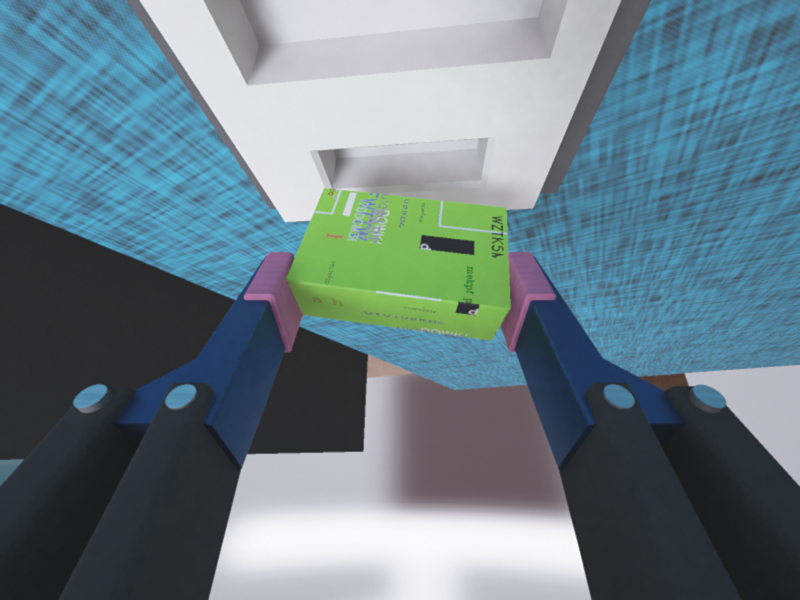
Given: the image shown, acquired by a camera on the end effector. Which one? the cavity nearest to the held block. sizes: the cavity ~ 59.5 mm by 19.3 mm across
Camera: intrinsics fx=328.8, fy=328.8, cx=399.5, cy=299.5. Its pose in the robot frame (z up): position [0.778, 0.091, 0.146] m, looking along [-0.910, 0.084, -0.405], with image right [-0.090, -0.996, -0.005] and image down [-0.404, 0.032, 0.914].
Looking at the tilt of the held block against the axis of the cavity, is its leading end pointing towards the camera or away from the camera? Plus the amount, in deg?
Away, 9°

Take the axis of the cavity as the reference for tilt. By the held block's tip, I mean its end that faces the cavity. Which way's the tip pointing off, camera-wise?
Away from the camera.

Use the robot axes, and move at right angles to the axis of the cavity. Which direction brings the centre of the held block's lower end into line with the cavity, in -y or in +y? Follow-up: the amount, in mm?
+y, 3 mm

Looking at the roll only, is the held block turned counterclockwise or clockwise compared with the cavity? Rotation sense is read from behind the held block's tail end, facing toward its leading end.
Clockwise

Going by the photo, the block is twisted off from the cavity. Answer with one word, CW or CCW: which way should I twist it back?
CCW
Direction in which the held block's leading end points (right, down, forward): [0.15, -0.83, 0.53]
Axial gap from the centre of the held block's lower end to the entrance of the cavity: 22 mm

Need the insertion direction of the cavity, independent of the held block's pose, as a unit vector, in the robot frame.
[0.00, 0.00, -1.00]

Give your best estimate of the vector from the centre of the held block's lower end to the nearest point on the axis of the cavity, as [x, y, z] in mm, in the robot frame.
[-0.1, 3.2, 0.0]
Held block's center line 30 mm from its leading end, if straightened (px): [413, 297]
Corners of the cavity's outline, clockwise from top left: [316, 154], [489, 142], [481, 184], [331, 193]
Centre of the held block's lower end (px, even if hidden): [412, 218]
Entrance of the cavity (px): [403, 170]

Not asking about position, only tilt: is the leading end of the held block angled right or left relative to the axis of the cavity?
Right

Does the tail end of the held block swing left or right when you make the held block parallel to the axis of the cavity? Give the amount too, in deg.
Right, 8°

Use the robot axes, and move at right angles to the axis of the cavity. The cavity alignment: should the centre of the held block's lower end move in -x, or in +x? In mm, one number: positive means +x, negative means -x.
0
